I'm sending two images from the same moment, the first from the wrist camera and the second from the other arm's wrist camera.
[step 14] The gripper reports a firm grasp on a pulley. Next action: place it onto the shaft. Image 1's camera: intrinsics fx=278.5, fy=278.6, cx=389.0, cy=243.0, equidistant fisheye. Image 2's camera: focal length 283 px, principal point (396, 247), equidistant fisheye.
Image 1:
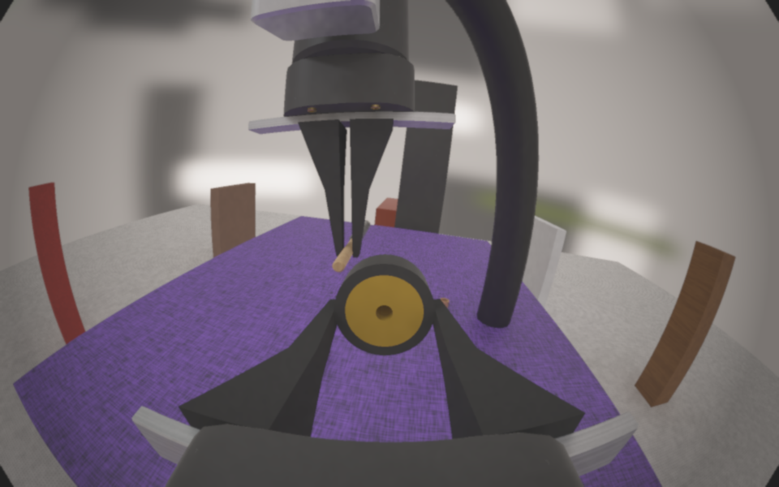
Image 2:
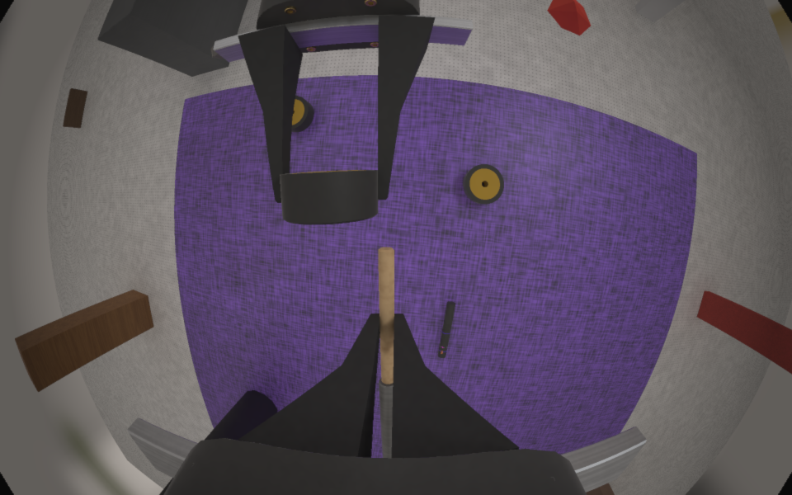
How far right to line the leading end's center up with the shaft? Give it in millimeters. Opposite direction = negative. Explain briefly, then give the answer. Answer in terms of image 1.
Leading end at (385, 296), shaft at (338, 266)
Gap along the axis ≈ 11.6 mm
Pushed straight on, it lands at (385, 287)
Its miss has a component of 52.0 px right
Scale that way ≈ 2.03 px/mm
Offset = 52.0 / 2.03 = 25.6 mm
So: -25.6
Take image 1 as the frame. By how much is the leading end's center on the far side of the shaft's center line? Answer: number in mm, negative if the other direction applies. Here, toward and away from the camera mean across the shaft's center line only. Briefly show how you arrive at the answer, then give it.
Image 1: leading end at (385, 296), shaft at (338, 266)
Image 2: leading end at (330, 215), shaft at (386, 248)
Let g be the gap along the axis, d the offset away from image 1's camera, and s the offset to the right in image 1
s ≈ 25.6 mm
In image 1 it looks 0.0 mm out along the axis: 0.35 g + 0.9 d - 0.25 s = 0.0
In image 2 it looks 14.0 mm out along the axis: 0.97 g + 0.23 d + 0.08 s = 14.0
Solving: g = 11.7 mm, d = 2.6 mm
So: 2.6
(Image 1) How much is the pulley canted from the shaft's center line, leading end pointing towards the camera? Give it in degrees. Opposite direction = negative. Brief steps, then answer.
If it were straight, the pulley would be seen about 23° from end-on
It's seen about 21° from end-on
Its tail end leans 23 - 21 = 2° towards the camera, so its leading end points away from the camera
So: -2
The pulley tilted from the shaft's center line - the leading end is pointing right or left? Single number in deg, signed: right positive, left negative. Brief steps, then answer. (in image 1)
Leading end at (385, 296)
10 mm back along its center line: (384, 305)
If it were straight, that would be at (384, 306)
The difference has a component of 0.3 px left
At about 2.35 px/mm, that's 0.3 / 2.35 = 0.1 mm
Its tail end leans asin(0.1 / 10) = 1° that way, so its leading end points right
So: 1
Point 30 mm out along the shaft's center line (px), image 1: (323, 289)
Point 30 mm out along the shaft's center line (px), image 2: (385, 169)
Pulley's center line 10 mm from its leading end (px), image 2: (329, 191)
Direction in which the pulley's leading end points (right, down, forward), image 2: [0.00, 0.96, 0.28]
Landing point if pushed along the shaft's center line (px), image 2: (331, 242)
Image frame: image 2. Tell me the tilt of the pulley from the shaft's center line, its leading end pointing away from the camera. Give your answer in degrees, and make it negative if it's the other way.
3
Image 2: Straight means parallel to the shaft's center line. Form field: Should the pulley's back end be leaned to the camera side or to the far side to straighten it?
The back end should be leaned 3° to the far side.
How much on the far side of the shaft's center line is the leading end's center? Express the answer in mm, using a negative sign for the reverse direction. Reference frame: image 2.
13.6
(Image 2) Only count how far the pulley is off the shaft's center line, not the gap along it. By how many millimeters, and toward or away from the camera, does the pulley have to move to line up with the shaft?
13.6 mm toward the camera.
